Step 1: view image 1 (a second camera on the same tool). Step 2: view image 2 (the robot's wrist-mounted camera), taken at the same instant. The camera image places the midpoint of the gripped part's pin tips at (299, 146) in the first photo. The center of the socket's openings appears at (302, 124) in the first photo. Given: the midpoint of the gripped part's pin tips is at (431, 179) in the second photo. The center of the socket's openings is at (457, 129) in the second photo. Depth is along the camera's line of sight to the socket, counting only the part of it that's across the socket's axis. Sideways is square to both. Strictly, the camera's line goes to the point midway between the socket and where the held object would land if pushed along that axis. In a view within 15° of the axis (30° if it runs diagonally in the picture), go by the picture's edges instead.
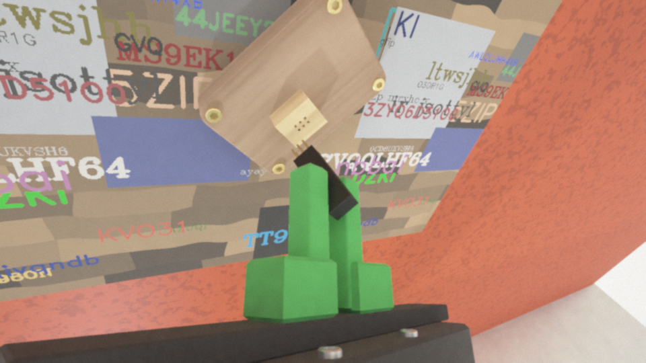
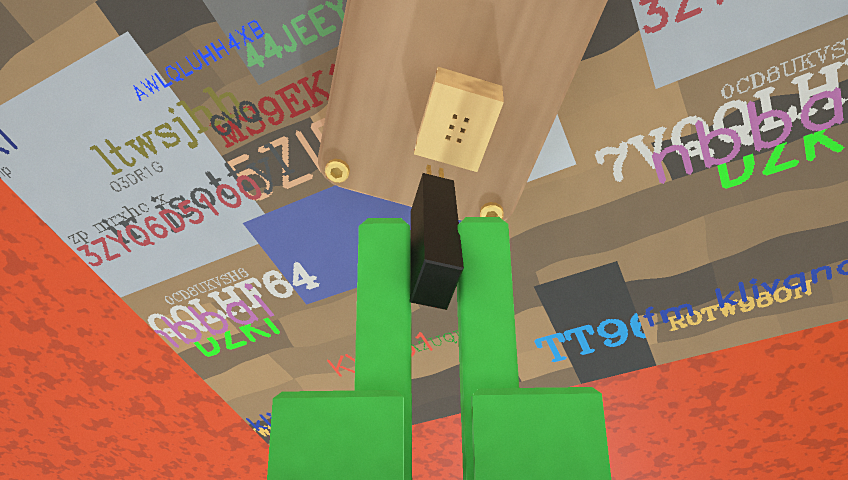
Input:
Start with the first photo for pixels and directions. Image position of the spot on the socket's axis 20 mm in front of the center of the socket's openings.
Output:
(319, 150)
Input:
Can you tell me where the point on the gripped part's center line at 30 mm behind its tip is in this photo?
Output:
(338, 200)
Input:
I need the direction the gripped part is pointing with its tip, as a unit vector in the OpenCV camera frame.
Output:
[-0.45, -0.62, 0.64]
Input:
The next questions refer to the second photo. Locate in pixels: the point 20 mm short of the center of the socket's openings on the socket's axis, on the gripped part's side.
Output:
(453, 175)
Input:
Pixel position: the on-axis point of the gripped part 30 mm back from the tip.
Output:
(435, 271)
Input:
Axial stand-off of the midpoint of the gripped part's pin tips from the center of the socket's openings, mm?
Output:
14.7 mm
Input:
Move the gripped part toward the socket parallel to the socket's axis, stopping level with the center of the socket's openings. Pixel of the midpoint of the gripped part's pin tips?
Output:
(435, 145)
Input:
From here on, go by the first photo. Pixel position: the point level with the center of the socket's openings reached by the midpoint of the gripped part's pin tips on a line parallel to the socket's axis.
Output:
(287, 127)
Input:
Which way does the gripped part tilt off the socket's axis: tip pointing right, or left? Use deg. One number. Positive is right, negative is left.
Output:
-3
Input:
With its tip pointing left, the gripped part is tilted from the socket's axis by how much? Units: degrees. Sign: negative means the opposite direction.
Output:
3
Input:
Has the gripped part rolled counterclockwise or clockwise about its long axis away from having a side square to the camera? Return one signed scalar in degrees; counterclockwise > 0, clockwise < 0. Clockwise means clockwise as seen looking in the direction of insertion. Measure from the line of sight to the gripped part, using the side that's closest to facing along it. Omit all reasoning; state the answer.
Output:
8
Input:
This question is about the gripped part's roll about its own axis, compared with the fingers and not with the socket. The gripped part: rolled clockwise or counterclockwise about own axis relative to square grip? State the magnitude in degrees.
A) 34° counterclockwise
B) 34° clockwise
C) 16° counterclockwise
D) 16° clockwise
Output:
D
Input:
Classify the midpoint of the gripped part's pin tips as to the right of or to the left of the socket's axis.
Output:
left
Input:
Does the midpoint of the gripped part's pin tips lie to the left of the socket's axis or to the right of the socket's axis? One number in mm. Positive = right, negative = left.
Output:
-5.6
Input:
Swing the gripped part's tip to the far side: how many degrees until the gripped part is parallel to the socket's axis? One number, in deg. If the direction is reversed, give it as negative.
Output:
4
